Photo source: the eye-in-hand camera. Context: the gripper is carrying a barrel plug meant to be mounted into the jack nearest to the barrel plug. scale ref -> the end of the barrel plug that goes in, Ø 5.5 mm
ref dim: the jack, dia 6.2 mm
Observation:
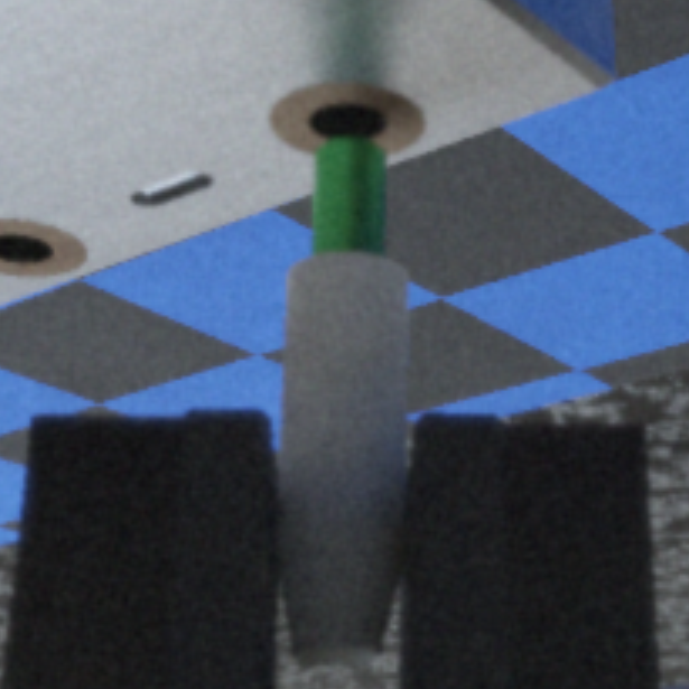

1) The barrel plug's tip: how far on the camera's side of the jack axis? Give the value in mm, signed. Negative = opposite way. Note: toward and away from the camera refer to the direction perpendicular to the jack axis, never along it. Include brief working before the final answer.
Tip at [351, 146], jack at [347, 122]
Gap along the axis ≈ 2.5 mm
Pushed straight in, it lands at [351, 118]
Its miss has a component of 4.3 px nearer to the camera
Scale that way ≈ 6.42 px/mm
Offset = 4.3 / 6.42 = 0.7 mm
Answer: +0.7
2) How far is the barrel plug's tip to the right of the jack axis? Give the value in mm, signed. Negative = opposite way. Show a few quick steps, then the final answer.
Tip at [351, 146], jack at [347, 122]
Gap along the axis ≈ 2.5 mm
Pushed straight in, it lands at [351, 118]
Its miss has a component of 4.0 px to the right
Scale that way ≈ 12.97 px/mm
Offset = 4.0 / 12.97 = 0.3 mm
Answer: +0.3
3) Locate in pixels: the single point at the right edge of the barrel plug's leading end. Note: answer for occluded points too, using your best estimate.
[376, 147]
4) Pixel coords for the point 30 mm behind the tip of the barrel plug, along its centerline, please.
[340, 528]
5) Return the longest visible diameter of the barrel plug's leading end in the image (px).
50 px
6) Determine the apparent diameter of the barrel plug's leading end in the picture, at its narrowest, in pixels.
24 px
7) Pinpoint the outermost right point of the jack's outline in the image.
[387, 123]
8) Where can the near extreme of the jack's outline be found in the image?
[348, 102]
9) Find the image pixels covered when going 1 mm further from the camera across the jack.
6.4
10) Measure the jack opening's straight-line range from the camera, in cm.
13.0 cm
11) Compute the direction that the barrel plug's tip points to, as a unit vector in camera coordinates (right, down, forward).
[-0.01, -0.90, 0.43]
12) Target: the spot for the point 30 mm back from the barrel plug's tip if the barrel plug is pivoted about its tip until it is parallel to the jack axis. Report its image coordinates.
[340, 528]
